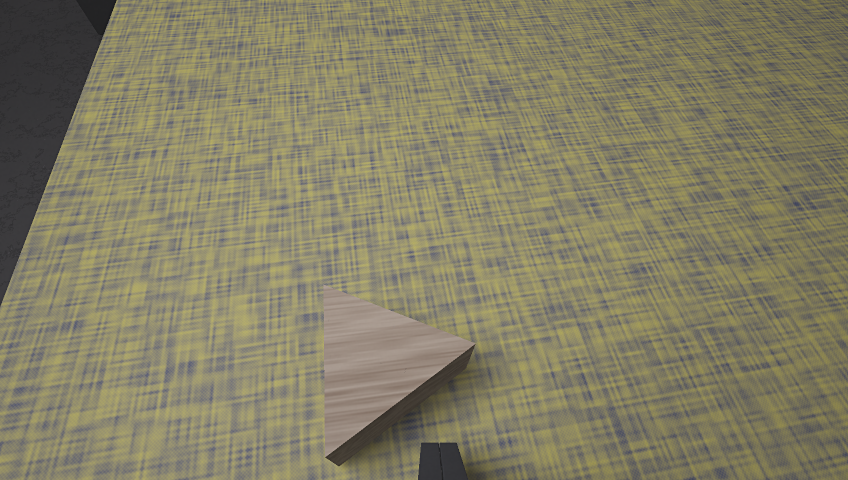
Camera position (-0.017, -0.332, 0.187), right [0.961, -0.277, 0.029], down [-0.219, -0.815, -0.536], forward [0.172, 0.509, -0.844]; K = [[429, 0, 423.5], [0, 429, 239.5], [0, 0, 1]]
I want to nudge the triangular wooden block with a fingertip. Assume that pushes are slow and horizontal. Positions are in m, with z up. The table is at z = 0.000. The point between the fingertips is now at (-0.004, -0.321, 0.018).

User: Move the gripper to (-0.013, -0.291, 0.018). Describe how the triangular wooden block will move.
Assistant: It slides along with almost no turn.
